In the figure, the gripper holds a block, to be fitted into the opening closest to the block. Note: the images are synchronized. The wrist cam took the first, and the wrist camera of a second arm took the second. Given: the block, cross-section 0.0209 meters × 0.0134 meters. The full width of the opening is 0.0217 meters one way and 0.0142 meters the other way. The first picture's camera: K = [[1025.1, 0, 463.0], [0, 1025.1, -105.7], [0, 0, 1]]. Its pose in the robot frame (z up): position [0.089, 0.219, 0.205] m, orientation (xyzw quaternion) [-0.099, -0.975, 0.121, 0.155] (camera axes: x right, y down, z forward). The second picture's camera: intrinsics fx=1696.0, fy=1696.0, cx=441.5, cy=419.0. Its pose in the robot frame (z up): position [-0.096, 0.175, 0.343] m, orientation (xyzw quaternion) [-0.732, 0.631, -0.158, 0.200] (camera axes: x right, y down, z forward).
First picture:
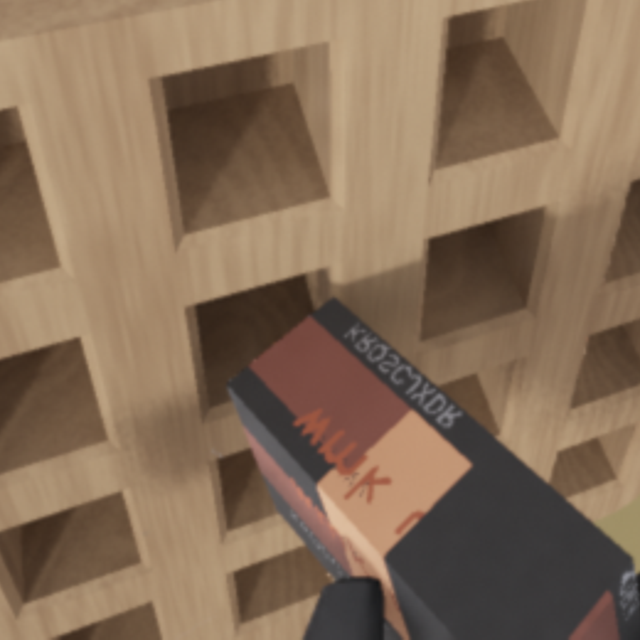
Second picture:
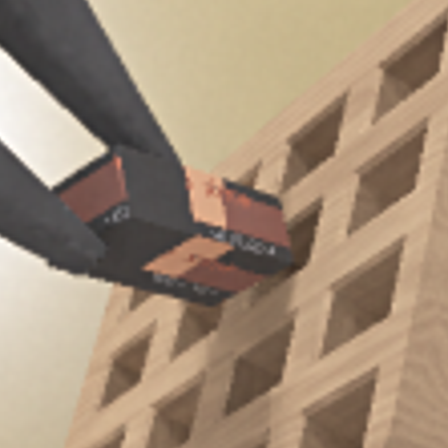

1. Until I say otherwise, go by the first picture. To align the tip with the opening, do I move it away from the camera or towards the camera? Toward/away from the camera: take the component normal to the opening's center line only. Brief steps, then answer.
The first picture: tip at (302, 402), opening at (270, 346)
The second picture: tip at (247, 253), opening at (283, 252)
Let g be the gap along the axis, d the offset away from the first picture's camera, and s the offset to the right in the first picture
s ≈ 1.9 mm
In the first picture it looks 6.3 mm out along the axis: 0.87 g + 0.49 d = 6.3
In the second picture it looks 3.2 mm across the axis (down is positive): 0.66 d + 0.75 s = 3.2
Solving: g = 5.7 mm, d = 2.7 mm
Answer: Towards
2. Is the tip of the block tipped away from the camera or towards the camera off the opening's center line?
Away
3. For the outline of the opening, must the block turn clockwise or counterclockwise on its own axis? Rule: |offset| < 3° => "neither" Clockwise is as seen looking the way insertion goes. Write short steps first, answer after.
Across its tip, its midline runs from (253, 444) to (348, 362)
Matched to the opening, that would run from (252, 439) to (349, 366)
So it's rolled about 7° counterclockwise
Answer: Clockwise
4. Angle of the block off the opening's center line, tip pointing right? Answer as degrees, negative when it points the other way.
-23
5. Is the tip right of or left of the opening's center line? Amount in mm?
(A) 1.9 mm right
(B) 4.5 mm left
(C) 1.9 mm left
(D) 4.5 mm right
A
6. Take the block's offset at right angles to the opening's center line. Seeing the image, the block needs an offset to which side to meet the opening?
The left
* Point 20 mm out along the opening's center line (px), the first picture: (316, 538)
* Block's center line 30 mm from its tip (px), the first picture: (501, 606)
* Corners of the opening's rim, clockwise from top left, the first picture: (195, 309), (333, 270), (333, 378), (211, 417)
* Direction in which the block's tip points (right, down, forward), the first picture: [-0.68, -0.25, 0.69]
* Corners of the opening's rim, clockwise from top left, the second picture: (260, 244), (321, 198), (306, 261), (245, 305)
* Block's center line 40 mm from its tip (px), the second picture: (82, 206)
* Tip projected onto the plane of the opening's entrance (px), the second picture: (273, 267)
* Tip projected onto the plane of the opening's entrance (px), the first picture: (290, 353)
